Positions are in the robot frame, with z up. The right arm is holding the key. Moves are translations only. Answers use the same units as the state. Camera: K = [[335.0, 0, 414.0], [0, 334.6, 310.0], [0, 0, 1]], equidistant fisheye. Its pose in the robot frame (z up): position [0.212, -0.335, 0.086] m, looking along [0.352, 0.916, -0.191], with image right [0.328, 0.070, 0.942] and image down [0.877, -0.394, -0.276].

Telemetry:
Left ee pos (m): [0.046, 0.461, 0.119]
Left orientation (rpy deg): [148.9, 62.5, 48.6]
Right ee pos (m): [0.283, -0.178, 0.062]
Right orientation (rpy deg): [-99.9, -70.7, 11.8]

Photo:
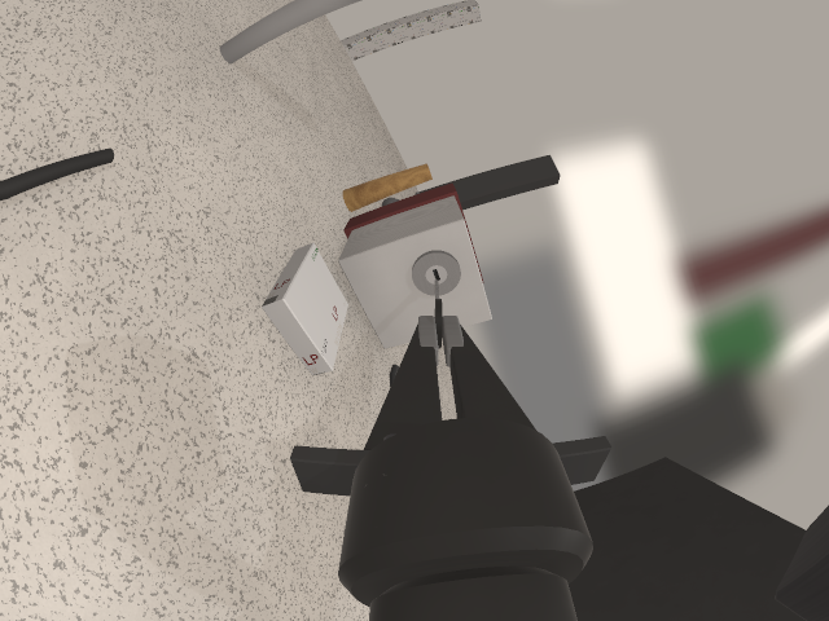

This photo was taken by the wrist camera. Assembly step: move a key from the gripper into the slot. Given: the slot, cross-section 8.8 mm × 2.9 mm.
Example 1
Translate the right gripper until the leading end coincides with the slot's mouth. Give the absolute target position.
[0.280, -0.172, 0.063]
